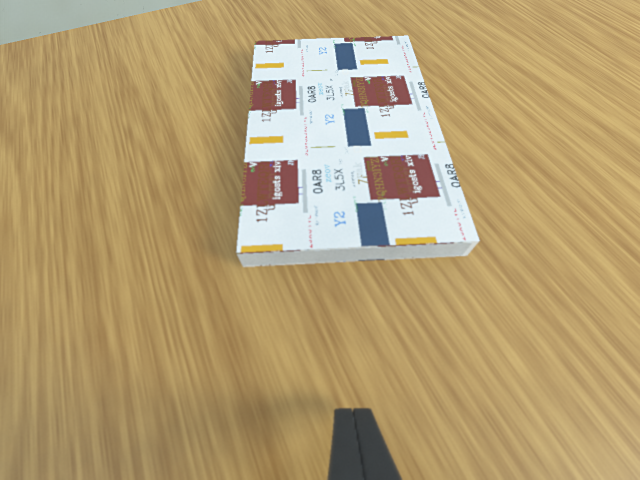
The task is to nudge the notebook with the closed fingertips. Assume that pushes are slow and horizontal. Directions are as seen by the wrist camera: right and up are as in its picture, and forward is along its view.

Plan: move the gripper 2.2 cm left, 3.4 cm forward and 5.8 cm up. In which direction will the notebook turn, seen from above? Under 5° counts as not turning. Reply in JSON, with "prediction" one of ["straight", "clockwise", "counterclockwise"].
{"prediction": "clockwise"}

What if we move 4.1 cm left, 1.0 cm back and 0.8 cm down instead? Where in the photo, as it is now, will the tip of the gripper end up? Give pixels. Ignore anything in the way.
(193, 463)
